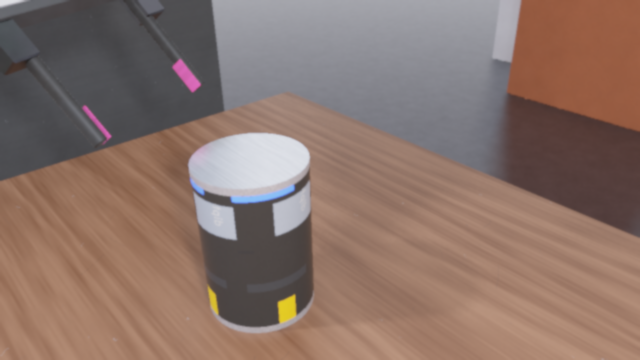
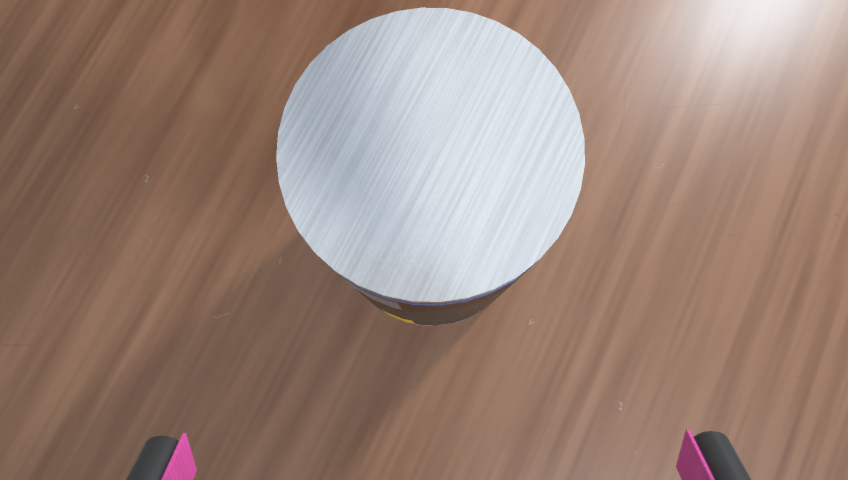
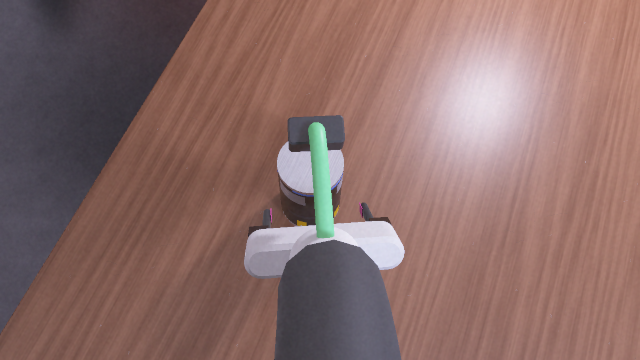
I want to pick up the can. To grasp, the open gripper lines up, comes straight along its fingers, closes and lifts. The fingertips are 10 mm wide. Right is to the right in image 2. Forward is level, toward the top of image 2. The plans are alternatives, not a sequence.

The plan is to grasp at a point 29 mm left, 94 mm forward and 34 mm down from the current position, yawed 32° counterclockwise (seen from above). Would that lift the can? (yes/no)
no

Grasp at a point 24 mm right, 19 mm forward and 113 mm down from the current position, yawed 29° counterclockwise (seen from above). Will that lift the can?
No

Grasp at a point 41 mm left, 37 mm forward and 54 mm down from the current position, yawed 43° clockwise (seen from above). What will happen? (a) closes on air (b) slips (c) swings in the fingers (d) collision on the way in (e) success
a

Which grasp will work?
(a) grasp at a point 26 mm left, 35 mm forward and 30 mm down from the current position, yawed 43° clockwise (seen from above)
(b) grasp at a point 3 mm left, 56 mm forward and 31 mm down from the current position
(b)

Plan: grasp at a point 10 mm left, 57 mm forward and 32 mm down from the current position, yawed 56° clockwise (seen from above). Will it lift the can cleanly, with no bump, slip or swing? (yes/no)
yes
